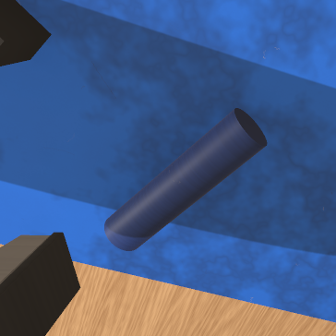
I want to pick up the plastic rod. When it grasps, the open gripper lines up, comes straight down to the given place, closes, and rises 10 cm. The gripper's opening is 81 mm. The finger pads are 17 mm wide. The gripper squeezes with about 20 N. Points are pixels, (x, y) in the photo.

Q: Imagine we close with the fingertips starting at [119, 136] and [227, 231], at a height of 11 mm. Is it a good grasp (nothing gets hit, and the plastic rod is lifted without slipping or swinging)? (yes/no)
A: yes
